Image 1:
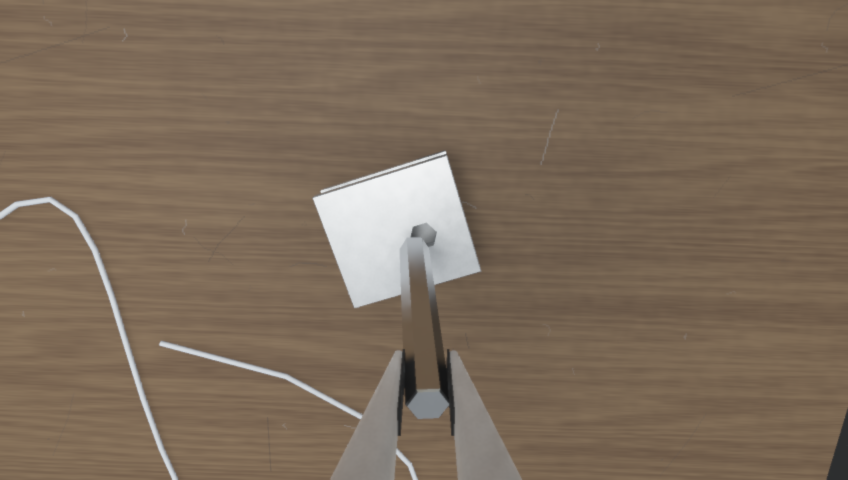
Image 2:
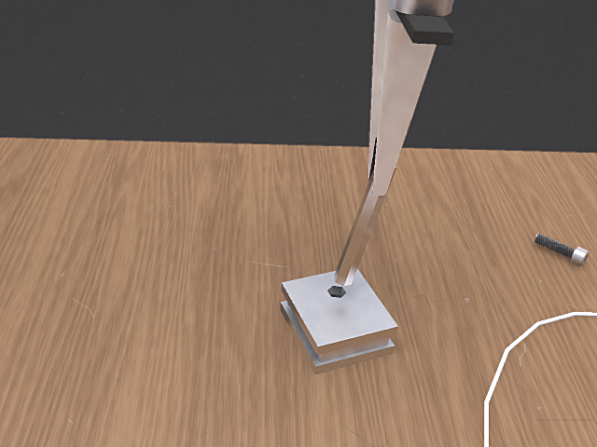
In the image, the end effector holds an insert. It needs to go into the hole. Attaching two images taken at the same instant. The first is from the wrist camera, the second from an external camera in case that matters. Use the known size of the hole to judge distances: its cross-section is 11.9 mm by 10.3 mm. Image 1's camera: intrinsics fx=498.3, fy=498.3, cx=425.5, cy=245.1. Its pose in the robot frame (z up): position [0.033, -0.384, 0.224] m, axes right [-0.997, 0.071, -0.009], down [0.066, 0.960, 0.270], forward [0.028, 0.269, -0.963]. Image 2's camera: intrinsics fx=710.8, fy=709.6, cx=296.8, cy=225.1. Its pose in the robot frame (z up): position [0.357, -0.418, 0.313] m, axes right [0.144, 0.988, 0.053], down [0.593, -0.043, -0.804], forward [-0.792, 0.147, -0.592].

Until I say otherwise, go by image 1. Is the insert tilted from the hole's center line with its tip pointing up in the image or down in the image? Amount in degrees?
Up, 13°
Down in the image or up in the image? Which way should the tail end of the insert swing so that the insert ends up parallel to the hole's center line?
Up
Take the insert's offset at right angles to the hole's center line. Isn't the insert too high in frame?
No
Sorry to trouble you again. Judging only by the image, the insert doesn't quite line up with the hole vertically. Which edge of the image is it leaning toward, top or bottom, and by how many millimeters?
Bottom, 2 mm
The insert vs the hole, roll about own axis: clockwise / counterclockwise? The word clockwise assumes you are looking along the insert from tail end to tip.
Clockwise
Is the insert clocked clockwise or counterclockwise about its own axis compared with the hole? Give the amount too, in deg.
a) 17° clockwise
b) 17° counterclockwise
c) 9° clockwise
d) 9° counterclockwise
a
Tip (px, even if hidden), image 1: (414, 248)
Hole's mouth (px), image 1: (423, 236)
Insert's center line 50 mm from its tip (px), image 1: (421, 327)
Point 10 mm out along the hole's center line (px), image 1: (422, 242)
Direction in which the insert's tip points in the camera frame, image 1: [-0.06, -0.48, 0.88]
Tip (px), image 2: (342, 280)
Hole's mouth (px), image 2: (336, 291)
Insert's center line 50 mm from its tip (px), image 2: (368, 211)
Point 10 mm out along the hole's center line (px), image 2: (338, 279)
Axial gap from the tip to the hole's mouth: 12 mm
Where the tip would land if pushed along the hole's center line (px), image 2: (340, 295)
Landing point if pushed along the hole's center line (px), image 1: (415, 240)
